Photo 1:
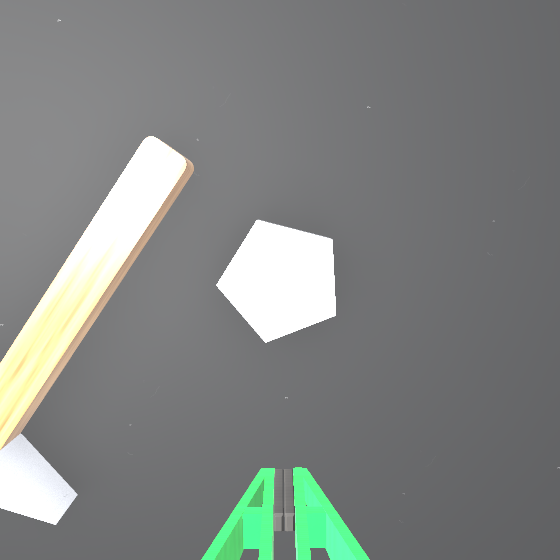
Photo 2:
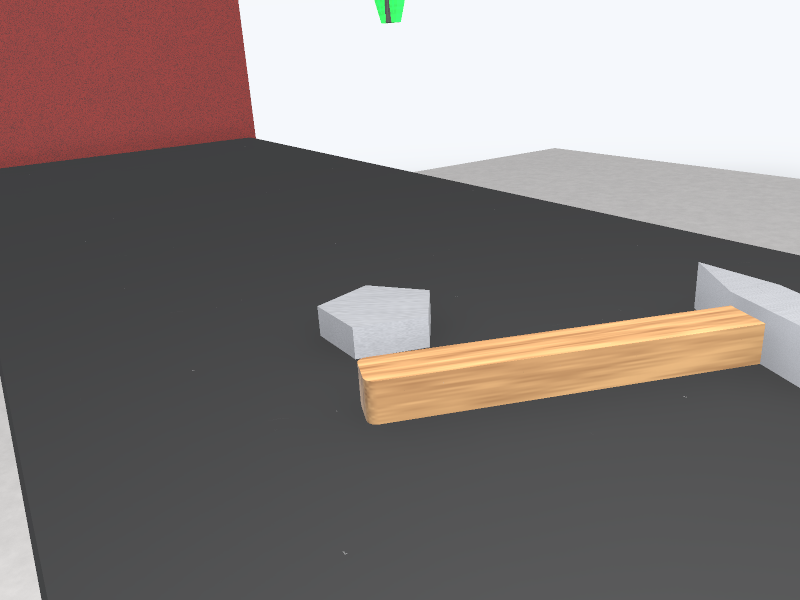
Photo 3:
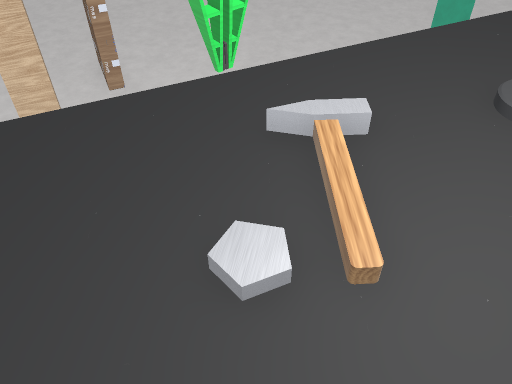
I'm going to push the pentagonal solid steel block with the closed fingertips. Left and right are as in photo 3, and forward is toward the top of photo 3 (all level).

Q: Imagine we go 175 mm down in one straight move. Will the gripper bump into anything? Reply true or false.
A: true
